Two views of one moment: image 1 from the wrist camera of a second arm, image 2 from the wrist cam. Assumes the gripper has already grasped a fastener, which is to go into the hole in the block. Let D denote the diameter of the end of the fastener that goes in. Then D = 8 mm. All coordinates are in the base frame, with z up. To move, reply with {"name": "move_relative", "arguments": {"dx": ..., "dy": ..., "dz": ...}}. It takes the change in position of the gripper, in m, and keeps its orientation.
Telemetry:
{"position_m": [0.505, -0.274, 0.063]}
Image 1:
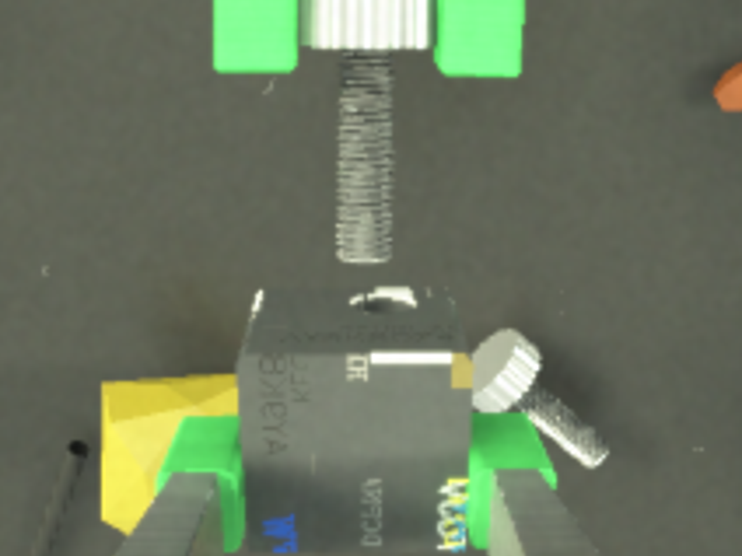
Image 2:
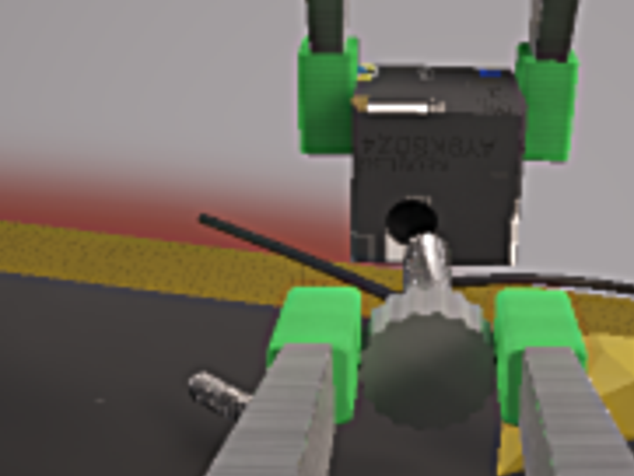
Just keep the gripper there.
{"name": "move_relative", "arguments": {"dx": 0.000, "dy": 0.000, "dz": 0.000}}
